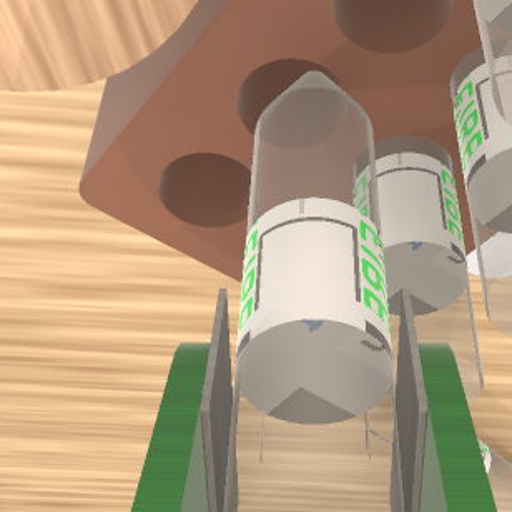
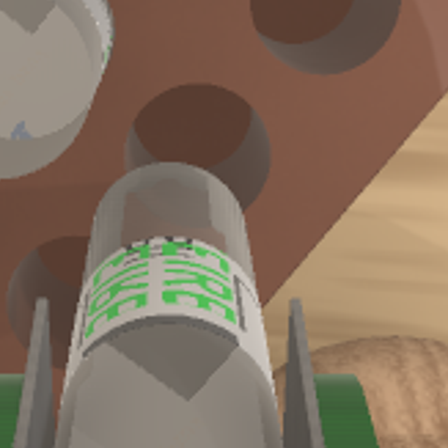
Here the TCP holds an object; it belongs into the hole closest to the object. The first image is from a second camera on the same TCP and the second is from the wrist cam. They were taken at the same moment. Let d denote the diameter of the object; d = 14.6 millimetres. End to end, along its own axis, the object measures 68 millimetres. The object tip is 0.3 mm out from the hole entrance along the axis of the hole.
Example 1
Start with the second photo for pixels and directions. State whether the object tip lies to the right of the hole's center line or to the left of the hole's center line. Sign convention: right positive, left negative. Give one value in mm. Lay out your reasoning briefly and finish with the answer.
Leading end at [168, 194], hole at [197, 156]
Gap along the axis ≈ 0.3 mm
Pushed straight in, it lands at [168, 194]
Its miss has a component of 28.7 px left
Scale that way ≈ 9.66 px/mm
Offset = 28.7 / 9.66 = 3.0 mm
Answer: -3.0
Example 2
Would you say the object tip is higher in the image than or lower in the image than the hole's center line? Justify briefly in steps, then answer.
Leading end at [168, 194], hole at [197, 156]
Gap along the axis ≈ 0.3 mm
Pushed straight in, it lands at [168, 194]
Its miss has a component of 37.6 px toward the bottom of the picture
Scale that way ≈ 9.48 px/mm
Offset = 37.6 / 9.48 = 4.0 mm
Answer: Lower
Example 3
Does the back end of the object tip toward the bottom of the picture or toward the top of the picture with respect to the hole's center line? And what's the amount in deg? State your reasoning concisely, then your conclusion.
Leading end at [168, 194]
50 mm back along its center line: [168, 416]
If it were straight, that would be at [171, 356]
The difference has a component of 60.8 px toward the bottom of the picture
At about 13.99 px/mm, that's 60.8 / 13.99 = 4.3 mm
Its back end leans asin(4.3 / 50) = 5° that way, so its leading end points toward the top of the picture
Answer: 5° down
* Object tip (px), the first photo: [314, 82]
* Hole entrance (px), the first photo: [292, 105]
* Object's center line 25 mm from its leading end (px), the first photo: [314, 199]
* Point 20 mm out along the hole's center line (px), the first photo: [289, 206]
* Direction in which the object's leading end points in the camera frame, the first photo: [0.00, -0.67, 0.74]
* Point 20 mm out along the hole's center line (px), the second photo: [203, 198]
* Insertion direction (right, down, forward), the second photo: [0.00, -0.27, 0.96]
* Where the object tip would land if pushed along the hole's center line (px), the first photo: [314, 81]
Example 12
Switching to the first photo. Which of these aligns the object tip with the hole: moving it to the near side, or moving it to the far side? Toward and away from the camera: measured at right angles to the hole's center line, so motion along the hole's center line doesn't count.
Far side
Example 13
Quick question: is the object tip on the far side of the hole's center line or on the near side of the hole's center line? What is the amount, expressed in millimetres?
4.0 mm to the near side
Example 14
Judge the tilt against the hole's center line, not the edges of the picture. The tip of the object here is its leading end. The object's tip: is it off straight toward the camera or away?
Away, by 5°.
